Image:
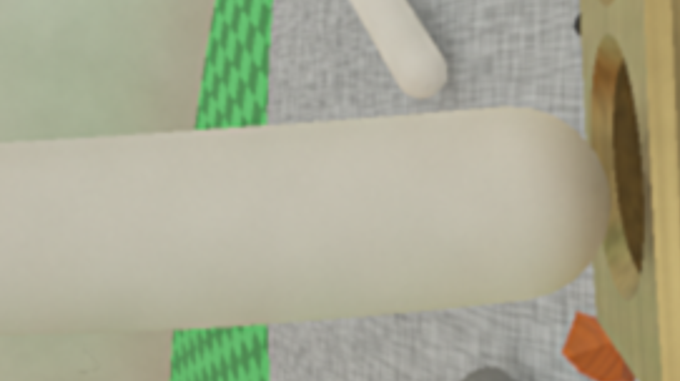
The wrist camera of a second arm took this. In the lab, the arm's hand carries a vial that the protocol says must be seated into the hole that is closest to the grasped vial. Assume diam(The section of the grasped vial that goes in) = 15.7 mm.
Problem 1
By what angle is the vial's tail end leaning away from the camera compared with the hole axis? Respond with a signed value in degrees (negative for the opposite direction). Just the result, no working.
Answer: 1.4

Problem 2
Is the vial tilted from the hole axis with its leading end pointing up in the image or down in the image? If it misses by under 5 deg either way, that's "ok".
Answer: ok

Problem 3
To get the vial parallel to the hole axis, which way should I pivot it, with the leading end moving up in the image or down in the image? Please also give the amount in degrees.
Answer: 2.1 deg down

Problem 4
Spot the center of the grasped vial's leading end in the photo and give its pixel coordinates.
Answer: [606, 193]

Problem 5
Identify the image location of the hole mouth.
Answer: [614, 167]

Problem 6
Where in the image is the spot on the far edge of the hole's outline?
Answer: [595, 169]

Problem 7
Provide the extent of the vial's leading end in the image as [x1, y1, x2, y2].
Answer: [603, 174, 610, 212]

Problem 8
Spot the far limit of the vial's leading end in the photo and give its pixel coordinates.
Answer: [604, 193]

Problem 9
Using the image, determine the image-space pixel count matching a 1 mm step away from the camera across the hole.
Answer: 2.3

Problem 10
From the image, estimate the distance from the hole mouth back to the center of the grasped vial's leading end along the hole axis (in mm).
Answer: 1

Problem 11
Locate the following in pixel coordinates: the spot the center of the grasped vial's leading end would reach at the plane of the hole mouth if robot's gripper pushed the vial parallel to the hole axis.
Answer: [614, 193]

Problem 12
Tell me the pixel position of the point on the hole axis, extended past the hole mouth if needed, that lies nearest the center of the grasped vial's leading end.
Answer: [606, 167]
